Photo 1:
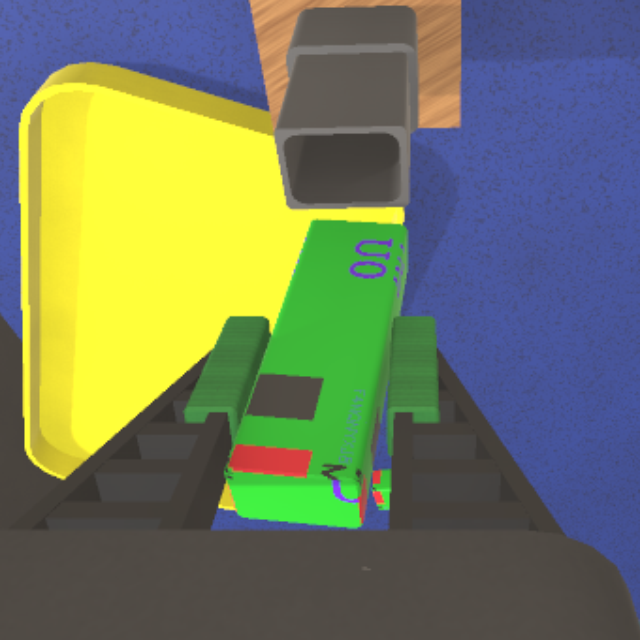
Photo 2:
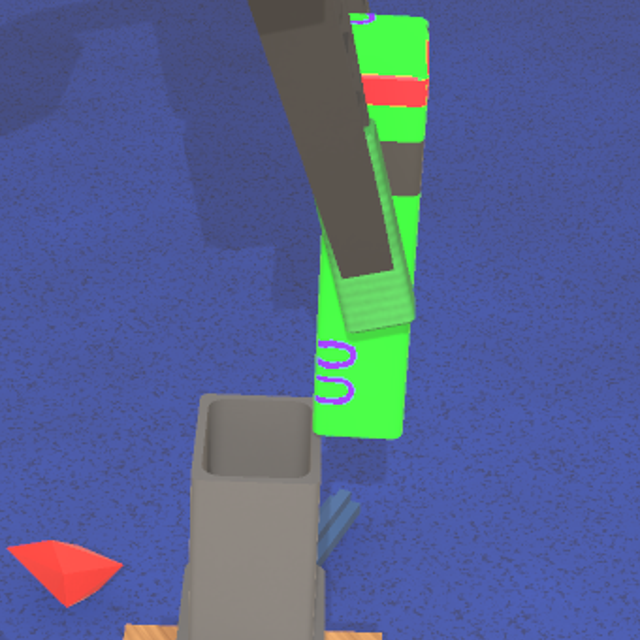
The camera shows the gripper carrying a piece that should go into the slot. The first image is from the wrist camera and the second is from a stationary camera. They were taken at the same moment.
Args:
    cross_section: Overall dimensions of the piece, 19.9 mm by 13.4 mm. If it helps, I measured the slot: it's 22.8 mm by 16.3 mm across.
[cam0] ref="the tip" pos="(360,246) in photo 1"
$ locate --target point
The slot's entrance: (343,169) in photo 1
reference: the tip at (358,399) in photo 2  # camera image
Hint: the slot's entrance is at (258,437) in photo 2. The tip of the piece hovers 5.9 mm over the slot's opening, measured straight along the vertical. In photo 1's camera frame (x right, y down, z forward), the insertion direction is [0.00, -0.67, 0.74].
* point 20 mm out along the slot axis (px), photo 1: (335,231)
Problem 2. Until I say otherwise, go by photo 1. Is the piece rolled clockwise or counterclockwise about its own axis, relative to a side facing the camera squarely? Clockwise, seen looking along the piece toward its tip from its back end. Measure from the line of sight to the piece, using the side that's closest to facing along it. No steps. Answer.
counterclockwise
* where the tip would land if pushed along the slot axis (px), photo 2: (356,432)
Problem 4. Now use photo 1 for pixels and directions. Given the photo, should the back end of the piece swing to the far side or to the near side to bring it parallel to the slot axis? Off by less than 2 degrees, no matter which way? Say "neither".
neither
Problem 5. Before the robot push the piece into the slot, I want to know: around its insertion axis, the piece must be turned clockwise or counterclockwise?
Counterclockwise
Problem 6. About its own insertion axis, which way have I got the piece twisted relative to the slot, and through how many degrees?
Clockwise, through 2 degrees.
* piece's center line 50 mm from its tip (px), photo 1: (309,445)
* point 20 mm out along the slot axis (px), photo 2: (262,320)
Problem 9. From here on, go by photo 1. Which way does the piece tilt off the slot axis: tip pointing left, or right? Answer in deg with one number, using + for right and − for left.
6
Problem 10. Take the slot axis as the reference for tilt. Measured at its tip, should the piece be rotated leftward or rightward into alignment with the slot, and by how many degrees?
Leftward, 6°
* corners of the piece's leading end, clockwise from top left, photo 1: (309,217), (407,223), (408,273), (316,267)
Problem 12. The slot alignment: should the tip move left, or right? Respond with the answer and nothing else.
left
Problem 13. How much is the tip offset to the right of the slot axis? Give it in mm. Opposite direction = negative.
5.0
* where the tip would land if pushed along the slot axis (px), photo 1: (361,228)
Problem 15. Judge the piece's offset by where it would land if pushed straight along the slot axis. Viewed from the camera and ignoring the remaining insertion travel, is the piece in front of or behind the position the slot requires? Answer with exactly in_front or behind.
behind
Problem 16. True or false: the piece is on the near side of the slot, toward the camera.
False
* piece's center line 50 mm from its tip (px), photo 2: (376,108)
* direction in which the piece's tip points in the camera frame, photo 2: [-0.05, 0.86, 0.50]
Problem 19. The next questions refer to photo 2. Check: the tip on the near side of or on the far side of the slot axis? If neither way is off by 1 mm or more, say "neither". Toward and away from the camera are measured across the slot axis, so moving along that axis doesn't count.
far side
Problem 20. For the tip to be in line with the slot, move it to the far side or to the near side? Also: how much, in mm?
near side, 2.6 mm
